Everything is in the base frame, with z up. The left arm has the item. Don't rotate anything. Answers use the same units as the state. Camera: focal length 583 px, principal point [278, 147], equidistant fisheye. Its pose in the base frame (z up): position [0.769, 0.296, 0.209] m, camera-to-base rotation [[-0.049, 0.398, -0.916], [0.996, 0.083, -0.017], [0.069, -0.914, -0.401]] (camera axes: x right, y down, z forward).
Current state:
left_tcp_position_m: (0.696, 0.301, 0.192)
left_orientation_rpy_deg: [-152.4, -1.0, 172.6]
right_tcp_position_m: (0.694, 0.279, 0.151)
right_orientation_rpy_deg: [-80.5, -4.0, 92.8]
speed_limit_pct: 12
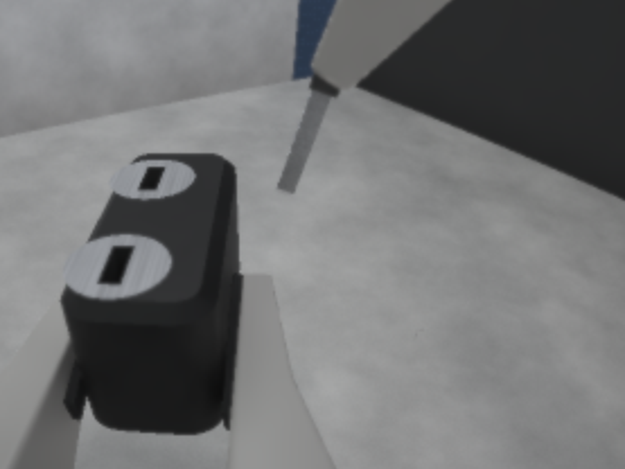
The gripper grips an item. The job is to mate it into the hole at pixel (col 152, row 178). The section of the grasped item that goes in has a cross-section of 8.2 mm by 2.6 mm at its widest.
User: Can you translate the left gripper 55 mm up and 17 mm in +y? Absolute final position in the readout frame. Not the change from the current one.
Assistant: (0.696, 0.318, 0.247)
